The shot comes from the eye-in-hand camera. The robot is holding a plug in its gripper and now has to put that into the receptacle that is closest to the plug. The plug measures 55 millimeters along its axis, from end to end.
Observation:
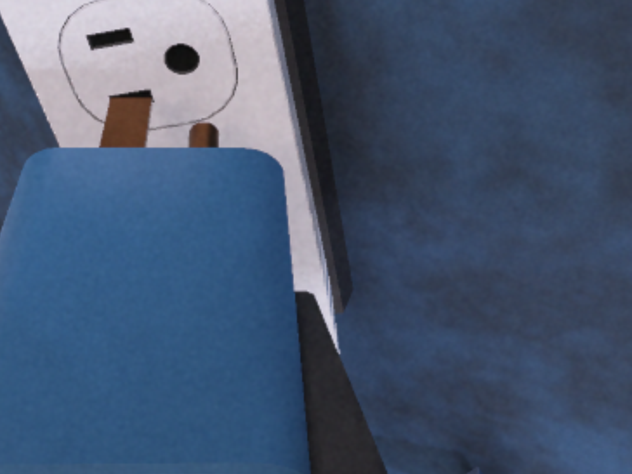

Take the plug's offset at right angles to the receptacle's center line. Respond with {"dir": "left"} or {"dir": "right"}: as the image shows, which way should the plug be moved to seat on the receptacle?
{"dir": "left"}
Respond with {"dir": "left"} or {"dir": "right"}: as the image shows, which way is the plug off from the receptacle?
{"dir": "right"}
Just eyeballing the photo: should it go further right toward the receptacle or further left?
It should go further left.
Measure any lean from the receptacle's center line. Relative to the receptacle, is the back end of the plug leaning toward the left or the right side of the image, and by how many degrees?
Toward the right side, 2 degrees
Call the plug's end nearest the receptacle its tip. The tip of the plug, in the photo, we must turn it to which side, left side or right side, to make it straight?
right
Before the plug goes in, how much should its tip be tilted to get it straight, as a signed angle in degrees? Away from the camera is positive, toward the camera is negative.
+5°
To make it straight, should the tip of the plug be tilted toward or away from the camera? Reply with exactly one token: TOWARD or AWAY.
AWAY
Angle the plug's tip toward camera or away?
away
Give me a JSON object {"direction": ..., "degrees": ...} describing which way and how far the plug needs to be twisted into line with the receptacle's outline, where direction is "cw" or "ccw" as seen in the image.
{"direction": "ccw", "degrees": 13}
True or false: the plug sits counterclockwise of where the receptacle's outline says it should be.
False.
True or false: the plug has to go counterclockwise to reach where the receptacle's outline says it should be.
True.
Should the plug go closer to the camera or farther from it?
Closer
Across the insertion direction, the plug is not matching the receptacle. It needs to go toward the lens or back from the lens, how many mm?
Toward the lens, 2 mm.
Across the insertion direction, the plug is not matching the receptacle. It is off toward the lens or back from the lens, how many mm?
Back from the lens, 2 mm.
